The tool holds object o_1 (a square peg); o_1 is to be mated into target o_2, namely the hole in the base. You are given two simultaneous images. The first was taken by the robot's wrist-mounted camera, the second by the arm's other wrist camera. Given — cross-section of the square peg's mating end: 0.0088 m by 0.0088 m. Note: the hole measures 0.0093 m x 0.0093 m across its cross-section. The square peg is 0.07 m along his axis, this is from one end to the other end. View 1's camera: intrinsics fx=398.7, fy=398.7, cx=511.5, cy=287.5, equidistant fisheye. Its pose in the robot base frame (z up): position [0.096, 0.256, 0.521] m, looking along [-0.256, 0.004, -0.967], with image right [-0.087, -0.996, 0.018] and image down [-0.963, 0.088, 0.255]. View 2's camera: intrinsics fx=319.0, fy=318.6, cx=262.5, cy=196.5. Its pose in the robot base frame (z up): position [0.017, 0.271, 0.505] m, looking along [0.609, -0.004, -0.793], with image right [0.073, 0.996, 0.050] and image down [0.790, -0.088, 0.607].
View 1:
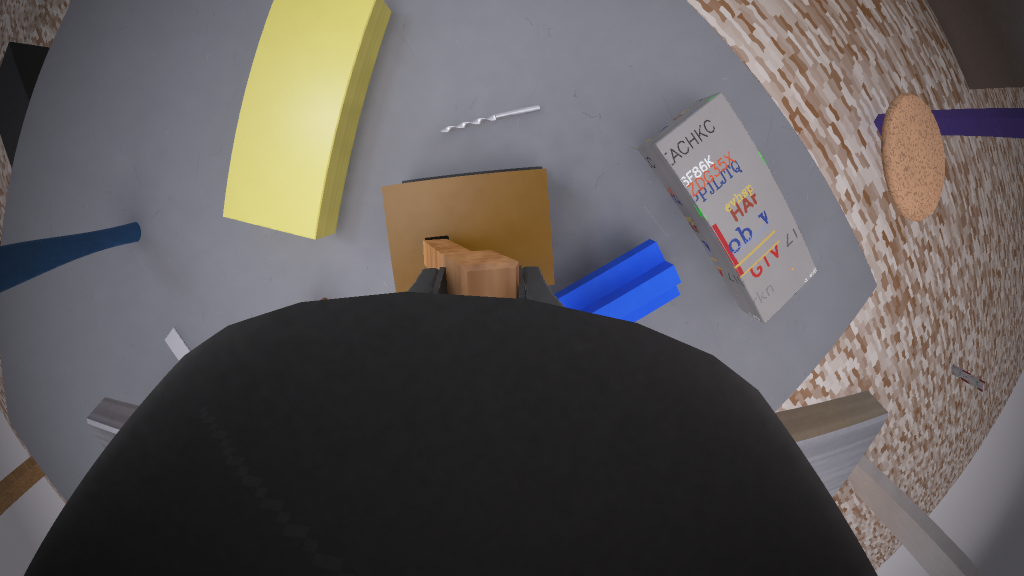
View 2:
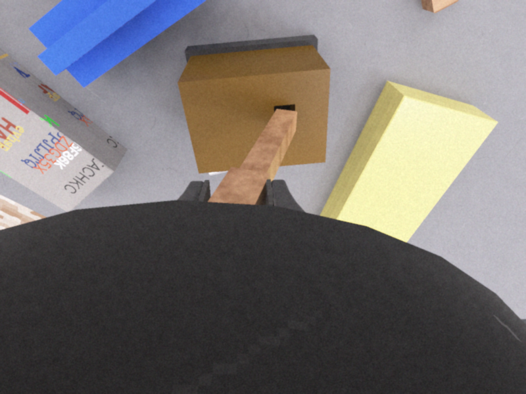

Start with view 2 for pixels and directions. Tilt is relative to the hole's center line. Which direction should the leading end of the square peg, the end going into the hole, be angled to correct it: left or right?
left
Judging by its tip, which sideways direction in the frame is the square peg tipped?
Right
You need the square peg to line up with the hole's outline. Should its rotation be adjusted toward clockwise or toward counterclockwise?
It should be adjusted toward counterclockwise.
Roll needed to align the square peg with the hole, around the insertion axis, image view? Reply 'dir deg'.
ccw 5
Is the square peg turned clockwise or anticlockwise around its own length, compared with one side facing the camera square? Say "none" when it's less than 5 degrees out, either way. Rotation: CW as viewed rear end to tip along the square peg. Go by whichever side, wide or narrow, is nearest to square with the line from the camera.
anticlockwise
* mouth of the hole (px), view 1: (437, 248)
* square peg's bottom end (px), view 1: (435, 251)
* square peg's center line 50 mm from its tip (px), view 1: (468, 276)
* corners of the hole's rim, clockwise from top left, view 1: (424, 237), (448, 235), (451, 259), (427, 261)
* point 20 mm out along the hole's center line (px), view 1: (428, 258)
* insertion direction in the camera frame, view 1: [-0.02, -0.26, 0.97]
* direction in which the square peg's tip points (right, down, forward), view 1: [-0.35, -0.21, 0.91]
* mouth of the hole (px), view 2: (284, 115)
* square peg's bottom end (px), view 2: (286, 119)
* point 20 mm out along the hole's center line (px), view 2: (290, 135)
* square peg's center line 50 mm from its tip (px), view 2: (250, 187)
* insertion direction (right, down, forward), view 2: [-0.05, -0.61, 0.79]
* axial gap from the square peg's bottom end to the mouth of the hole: 5.2 mm
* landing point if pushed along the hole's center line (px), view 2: (285, 114)
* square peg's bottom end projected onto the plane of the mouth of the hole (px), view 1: (437, 249)
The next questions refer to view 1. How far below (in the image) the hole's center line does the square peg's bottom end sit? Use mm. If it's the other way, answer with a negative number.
0.2
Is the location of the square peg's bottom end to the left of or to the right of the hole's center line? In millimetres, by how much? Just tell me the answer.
left, 0.2 mm
